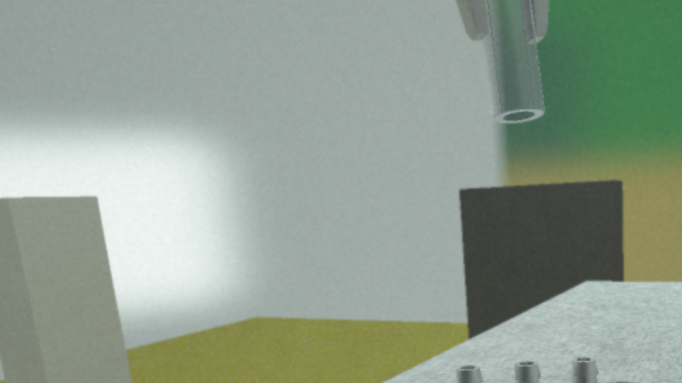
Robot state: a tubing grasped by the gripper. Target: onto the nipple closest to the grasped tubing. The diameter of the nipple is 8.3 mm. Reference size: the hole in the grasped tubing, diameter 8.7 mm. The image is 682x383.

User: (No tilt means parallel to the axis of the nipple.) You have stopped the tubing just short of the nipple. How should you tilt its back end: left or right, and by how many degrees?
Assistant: Right, 5°
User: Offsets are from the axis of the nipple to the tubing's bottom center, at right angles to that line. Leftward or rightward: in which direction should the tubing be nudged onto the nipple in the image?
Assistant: Leftward
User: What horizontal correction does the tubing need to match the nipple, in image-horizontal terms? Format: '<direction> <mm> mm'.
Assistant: left 1 mm
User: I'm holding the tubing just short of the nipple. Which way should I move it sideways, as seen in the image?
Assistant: Left.
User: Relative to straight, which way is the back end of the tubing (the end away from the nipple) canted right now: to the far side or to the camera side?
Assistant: Far side
